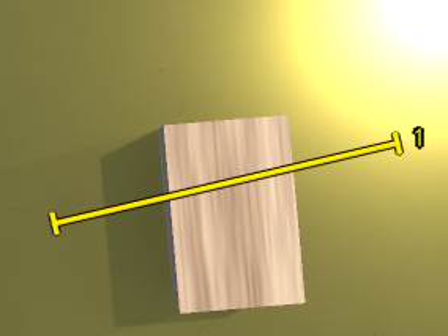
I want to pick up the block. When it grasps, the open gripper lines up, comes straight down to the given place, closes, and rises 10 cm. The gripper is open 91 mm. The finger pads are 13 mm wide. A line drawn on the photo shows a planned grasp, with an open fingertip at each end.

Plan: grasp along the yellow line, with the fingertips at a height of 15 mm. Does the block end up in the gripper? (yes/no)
yes
